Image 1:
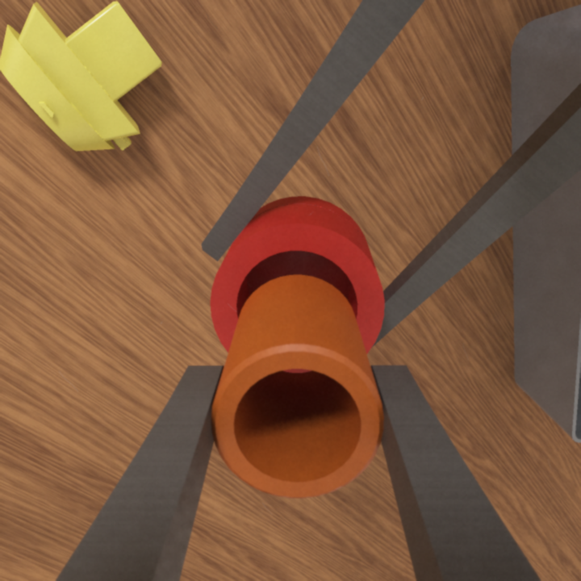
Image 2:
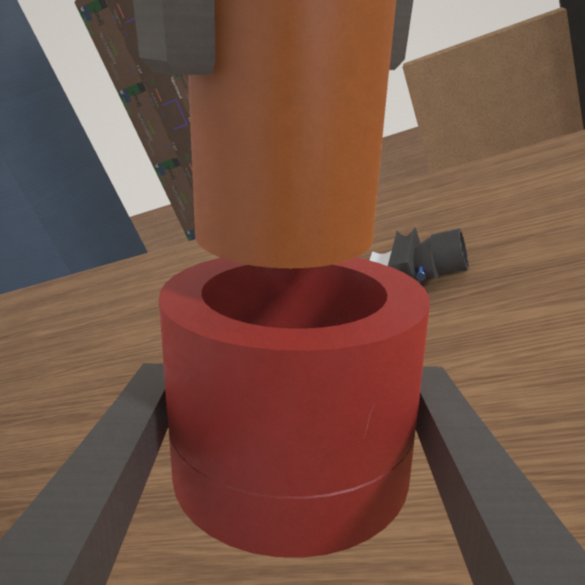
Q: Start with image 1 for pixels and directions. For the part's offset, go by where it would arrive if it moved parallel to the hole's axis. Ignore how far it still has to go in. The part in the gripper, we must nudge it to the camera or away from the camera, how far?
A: To the camera, 2.6 mm.
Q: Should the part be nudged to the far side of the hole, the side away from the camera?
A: No
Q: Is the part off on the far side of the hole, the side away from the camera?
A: Yes
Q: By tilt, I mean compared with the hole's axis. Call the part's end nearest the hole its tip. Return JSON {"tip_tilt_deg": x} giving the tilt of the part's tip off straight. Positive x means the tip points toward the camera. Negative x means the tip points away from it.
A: {"tip_tilt_deg": -3.7}
